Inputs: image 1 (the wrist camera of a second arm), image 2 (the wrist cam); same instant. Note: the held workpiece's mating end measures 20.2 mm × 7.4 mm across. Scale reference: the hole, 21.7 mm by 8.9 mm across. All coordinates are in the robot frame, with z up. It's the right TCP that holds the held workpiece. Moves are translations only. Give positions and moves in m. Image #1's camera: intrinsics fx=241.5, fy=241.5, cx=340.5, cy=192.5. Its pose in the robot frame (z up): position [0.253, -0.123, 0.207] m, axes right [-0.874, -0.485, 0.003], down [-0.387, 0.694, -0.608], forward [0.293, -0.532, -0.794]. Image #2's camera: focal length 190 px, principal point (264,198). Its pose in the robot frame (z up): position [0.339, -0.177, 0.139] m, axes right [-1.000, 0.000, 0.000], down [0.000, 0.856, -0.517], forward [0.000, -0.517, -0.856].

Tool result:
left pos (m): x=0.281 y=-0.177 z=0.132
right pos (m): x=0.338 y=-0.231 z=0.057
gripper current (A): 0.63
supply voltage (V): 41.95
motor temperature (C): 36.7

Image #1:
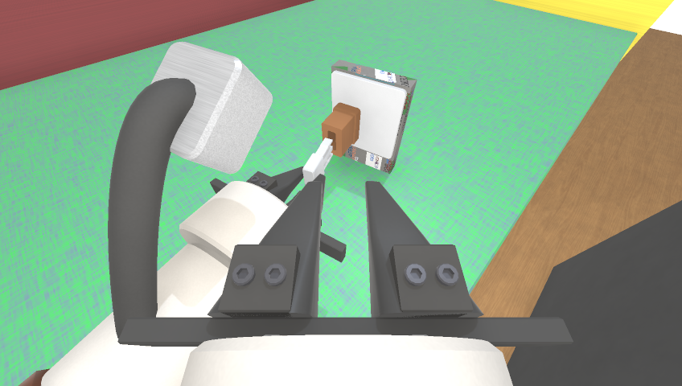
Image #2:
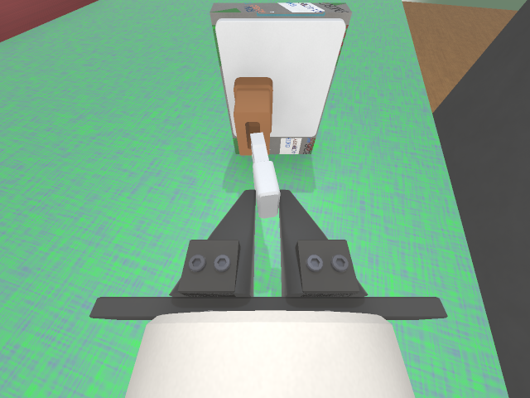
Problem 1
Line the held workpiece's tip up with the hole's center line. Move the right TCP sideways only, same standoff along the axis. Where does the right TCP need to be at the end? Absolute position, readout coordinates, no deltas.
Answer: x=0.341 y=-0.231 z=0.055
